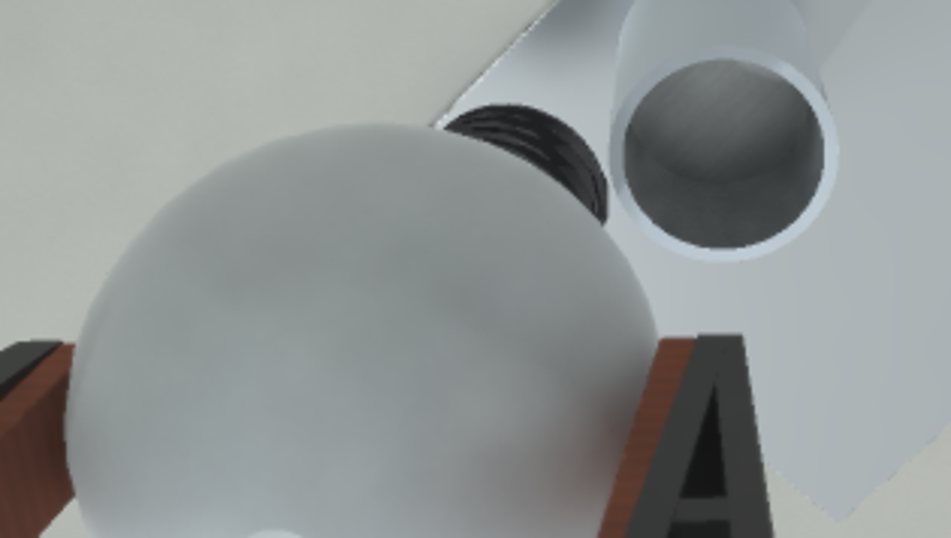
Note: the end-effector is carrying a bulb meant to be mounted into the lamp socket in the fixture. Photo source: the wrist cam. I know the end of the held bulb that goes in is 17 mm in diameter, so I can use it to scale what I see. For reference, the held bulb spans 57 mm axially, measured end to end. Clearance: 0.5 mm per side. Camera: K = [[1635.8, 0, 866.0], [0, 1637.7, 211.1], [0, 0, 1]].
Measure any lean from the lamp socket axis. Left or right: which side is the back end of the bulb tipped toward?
Left
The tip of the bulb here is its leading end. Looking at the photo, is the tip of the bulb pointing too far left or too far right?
It's pointing too far right.
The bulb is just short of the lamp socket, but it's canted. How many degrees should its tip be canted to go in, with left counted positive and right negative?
+8°
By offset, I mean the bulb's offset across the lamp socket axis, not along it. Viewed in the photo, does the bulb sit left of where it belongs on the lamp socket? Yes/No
Yes
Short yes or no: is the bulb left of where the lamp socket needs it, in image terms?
Yes
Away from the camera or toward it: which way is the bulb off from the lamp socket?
away
